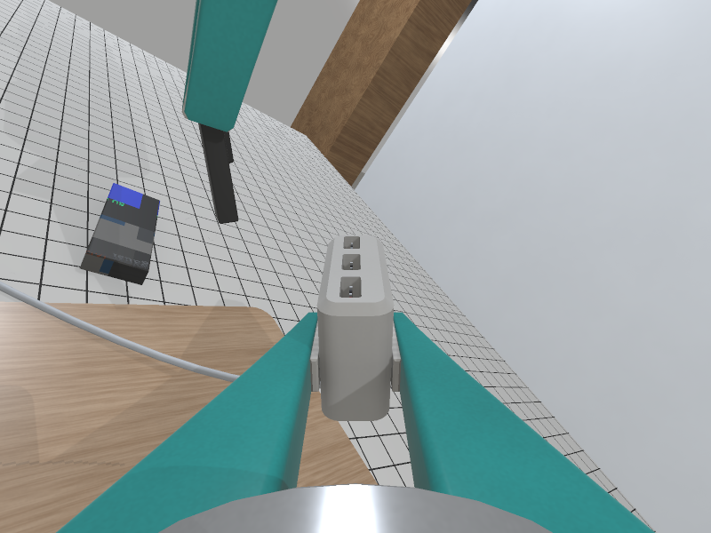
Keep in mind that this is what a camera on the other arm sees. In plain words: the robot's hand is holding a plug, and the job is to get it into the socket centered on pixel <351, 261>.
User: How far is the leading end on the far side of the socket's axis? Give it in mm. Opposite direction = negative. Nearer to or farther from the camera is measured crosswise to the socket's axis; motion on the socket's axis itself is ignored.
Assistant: -6.5
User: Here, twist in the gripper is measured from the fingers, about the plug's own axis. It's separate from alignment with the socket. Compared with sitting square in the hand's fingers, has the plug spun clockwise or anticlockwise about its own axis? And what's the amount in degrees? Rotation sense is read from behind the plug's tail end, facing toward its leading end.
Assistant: 0°
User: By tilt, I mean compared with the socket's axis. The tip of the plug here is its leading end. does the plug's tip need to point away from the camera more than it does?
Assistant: yes
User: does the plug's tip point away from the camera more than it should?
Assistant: no
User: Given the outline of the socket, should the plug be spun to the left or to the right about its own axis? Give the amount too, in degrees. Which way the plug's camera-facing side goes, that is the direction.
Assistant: Left, 23°
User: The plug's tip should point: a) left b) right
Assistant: a
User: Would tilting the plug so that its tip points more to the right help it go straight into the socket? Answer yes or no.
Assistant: no
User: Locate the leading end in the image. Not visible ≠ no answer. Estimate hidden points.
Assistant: (226, 218)
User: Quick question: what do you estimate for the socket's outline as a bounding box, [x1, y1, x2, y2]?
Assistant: [341, 254, 360, 269]
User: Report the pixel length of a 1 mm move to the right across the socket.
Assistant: 3.5
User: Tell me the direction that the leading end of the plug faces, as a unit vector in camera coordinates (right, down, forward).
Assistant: [0.07, 0.94, 0.34]
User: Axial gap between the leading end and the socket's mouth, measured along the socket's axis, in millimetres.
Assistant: 16.1 mm
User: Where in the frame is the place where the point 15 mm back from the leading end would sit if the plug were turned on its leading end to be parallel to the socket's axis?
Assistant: (218, 155)
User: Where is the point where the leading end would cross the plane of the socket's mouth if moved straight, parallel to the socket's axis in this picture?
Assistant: (234, 278)
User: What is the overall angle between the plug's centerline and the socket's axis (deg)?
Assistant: 5°
